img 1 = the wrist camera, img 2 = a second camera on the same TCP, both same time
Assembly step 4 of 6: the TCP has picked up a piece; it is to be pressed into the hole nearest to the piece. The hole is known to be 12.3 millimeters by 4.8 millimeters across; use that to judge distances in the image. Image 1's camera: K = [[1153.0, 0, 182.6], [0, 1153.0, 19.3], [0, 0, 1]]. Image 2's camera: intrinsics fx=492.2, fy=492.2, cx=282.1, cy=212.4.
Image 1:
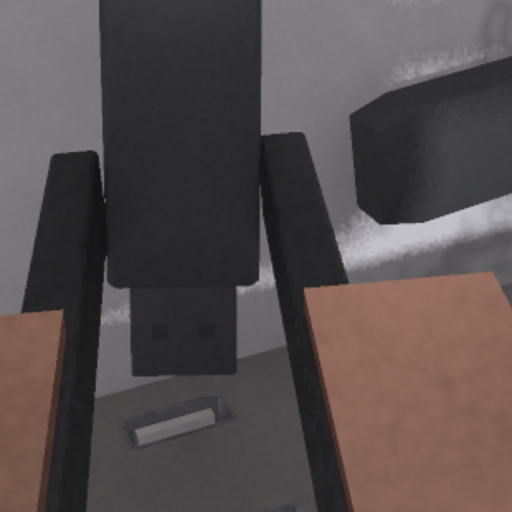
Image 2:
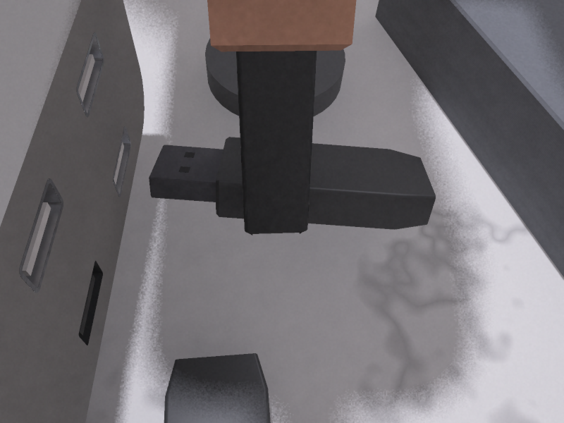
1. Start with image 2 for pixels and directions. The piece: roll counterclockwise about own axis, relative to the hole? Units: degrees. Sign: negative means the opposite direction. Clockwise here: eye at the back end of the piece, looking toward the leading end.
-20
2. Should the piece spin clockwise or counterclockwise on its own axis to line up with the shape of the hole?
counterclockwise
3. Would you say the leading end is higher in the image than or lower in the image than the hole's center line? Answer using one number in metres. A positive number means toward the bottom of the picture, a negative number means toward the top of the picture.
+0.0016
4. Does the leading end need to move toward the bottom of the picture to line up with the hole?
no
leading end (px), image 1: [183, 365]
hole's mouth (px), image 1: [177, 420]
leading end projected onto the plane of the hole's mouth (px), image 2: [121, 169]
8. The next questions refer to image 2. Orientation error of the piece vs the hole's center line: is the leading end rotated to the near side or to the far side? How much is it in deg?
1 deg to the far side
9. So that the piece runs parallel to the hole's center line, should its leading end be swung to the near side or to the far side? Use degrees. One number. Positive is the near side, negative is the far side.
+1
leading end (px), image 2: [157, 170]
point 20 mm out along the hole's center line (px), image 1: [167, 267]
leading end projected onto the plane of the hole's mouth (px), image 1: [186, 413]
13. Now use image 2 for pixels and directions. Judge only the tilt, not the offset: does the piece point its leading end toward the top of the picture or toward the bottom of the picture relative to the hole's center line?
up
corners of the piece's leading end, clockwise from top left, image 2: [163, 144], [164, 163], [150, 198], [148, 177]
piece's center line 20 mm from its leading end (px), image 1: [182, 206]
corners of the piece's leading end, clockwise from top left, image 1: [132, 356], [234, 354], [236, 375], [131, 377]
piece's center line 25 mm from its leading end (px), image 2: [290, 180]
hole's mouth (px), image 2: [122, 160]
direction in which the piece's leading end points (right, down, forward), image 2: [-1.00, -0.07, -0.03]
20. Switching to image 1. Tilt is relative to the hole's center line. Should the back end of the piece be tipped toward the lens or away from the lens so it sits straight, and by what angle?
Toward the lens, 2°
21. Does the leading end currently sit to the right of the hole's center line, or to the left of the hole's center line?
right
